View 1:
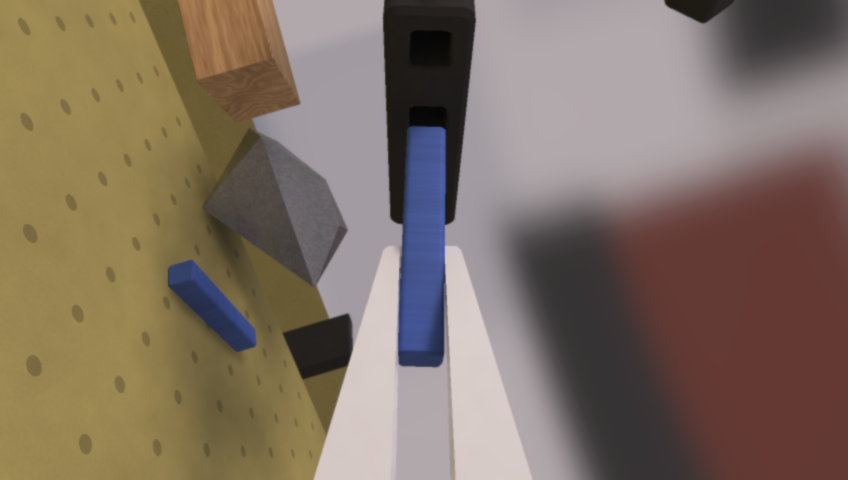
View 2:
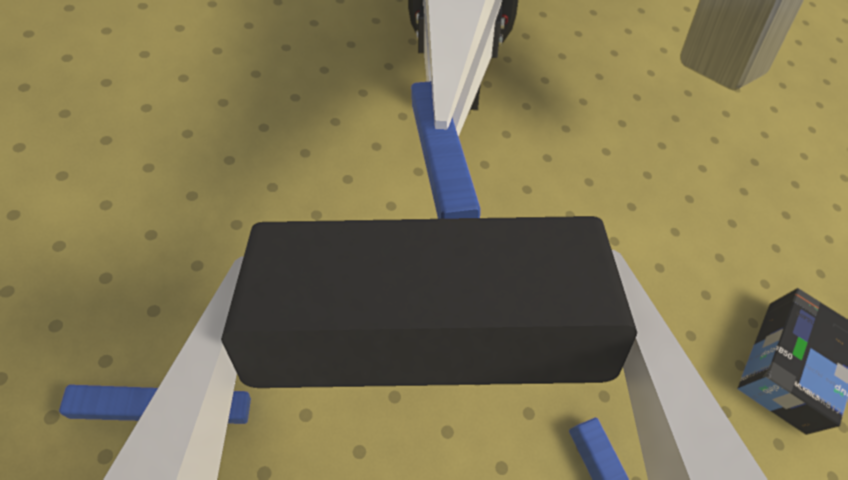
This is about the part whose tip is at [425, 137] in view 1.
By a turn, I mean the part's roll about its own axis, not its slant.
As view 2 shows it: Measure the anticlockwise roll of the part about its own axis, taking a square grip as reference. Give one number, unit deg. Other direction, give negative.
1.7
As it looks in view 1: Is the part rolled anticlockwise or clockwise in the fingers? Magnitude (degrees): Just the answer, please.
clockwise, 1.7°
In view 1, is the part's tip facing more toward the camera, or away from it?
away
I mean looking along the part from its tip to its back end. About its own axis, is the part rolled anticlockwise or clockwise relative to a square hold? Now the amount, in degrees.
anticlockwise, 1.7°
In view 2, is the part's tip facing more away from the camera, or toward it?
toward
